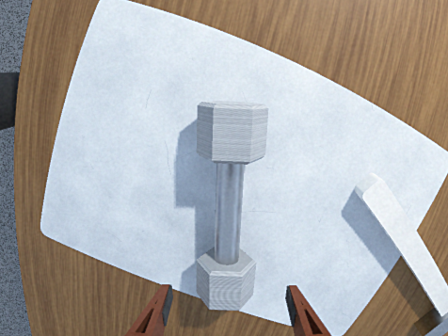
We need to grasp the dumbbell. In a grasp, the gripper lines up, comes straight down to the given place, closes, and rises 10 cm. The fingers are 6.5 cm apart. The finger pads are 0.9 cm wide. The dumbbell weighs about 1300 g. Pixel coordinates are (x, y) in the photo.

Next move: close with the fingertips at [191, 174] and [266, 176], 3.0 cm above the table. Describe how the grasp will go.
It slips out of the fingers as they lift.
